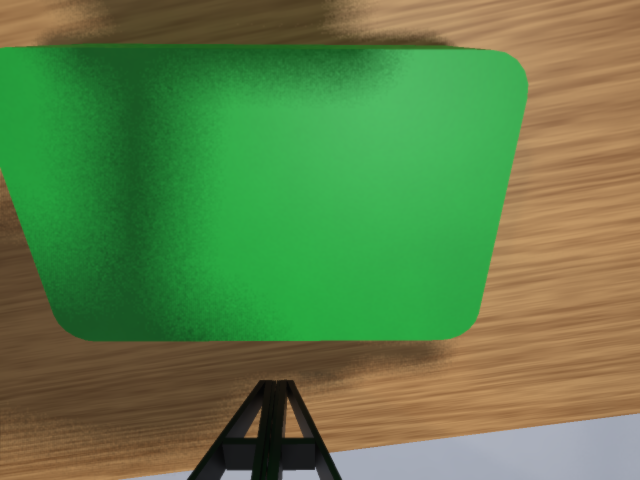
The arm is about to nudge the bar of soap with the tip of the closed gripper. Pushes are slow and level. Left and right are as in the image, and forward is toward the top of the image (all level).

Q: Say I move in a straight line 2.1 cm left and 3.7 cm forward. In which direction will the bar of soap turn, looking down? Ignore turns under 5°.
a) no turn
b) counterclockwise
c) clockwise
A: c
